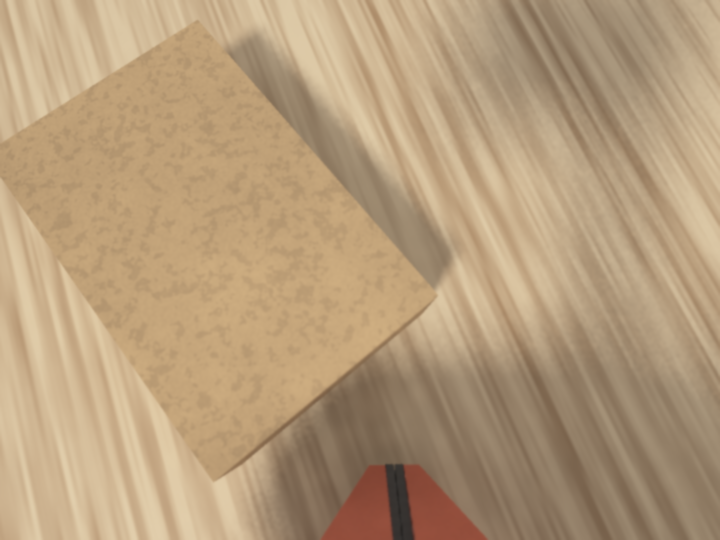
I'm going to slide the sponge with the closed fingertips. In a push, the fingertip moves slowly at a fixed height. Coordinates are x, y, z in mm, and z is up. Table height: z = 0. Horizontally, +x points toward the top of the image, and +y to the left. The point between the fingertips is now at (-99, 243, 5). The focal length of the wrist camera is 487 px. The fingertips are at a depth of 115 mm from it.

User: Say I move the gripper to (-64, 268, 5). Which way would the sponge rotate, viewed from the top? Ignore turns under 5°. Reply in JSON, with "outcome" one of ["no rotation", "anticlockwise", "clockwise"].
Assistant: {"outcome": "no rotation"}

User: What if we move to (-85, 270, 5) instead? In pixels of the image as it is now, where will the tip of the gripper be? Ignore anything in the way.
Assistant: (280, 425)
